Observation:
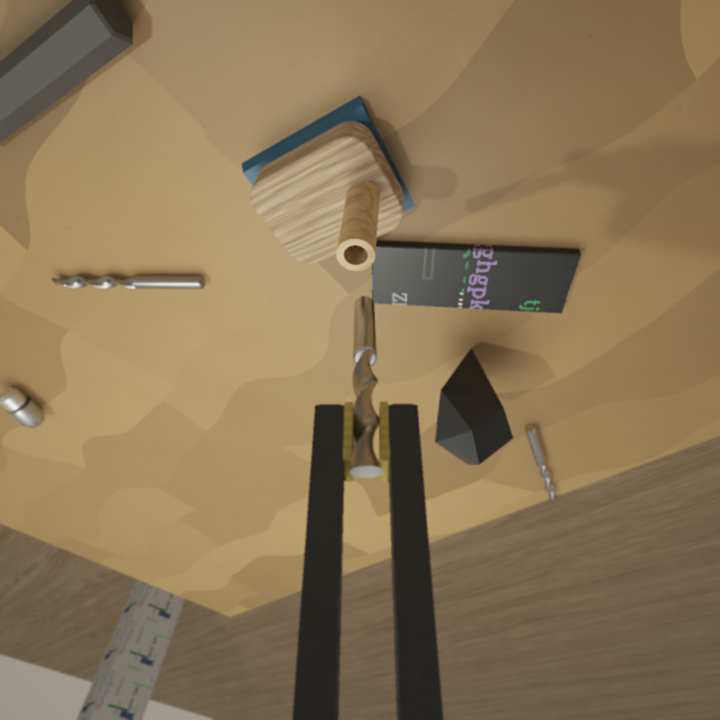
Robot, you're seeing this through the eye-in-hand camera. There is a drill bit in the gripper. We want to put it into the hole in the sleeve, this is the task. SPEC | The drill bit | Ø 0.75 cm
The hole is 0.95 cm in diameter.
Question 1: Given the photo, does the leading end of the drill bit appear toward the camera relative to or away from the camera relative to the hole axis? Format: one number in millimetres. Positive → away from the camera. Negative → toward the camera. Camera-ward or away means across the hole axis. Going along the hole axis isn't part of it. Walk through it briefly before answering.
Leading end at [364, 304], hole at [355, 255]
Gap along the axis ≈ 18.3 mm
Pushed straight in, it lands at [367, 273]
Its miss has a component of 17.2 px away from the camera
Scale that way ≈ 2.04 px/mm
Offset = 17.2 / 2.04 = 8.4 mm
Answer: 8.4
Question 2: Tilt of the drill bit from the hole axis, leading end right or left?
Left
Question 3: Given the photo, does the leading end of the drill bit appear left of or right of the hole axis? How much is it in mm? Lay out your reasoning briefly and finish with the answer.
Leading end at [364, 304], hole at [355, 255]
Gap along the axis ≈ 18.3 mm
Pushed straight in, it lands at [367, 273]
Its miss has a component of 13.6 px right
Scale that way ≈ 2.53 px/mm
Offset = 13.6 / 2.53 = 5.4 mm
Answer: Right, 5.4 mm
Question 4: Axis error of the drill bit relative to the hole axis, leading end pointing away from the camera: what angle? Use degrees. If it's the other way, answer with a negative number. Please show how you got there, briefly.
Leading end at [364, 304]
50 mm back along its center line: [365, 373]
If it were straight, that would be at [353, 411]
The difference has a component of 32.7 px toward the camera
At about 2.06 px/mm, that's 32.7 / 2.06 = 15.9 mm
Its rear end leans asin(15.9 / 50) = 19° that way, so its leading end points away from the camera
Answer: 19
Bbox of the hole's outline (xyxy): [343, 245, 367, 265]
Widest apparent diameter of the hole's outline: 24 px
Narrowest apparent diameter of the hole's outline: 20 px
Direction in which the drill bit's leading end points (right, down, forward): [0.00, -0.49, 0.87]
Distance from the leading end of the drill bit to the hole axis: 10.0 mm
